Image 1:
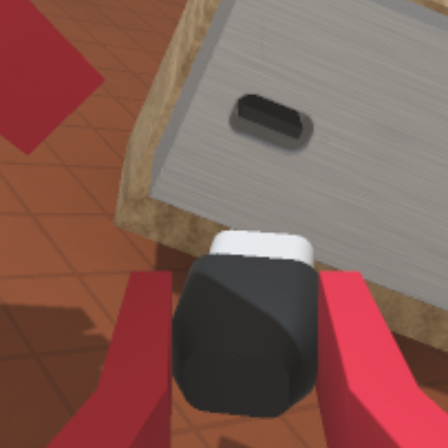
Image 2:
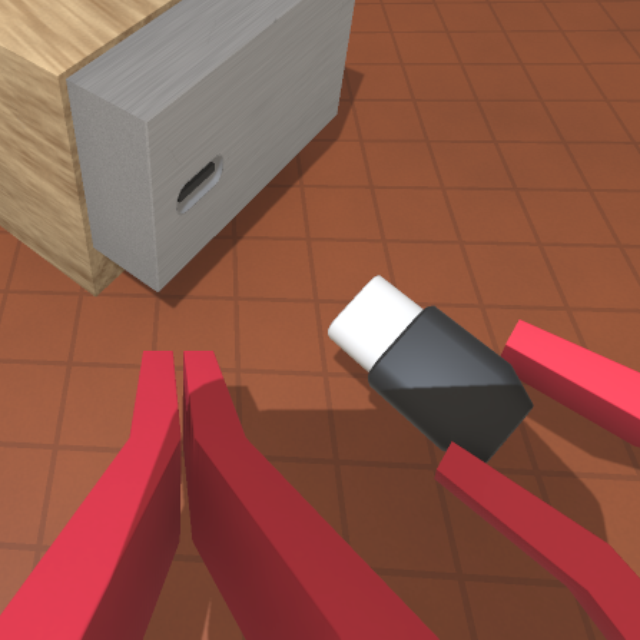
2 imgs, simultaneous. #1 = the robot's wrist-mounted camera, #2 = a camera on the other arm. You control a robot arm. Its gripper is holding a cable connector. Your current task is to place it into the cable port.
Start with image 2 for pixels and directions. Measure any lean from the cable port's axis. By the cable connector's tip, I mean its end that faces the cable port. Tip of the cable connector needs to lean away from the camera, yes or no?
No
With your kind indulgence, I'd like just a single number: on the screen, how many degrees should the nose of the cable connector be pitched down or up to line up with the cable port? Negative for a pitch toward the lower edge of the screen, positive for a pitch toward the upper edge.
-9°
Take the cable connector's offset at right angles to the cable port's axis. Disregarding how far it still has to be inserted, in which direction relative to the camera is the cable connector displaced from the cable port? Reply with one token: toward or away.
away
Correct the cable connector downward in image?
No
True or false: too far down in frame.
True
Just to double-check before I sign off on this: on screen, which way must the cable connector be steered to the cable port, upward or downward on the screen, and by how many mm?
Upward, 5.6 mm
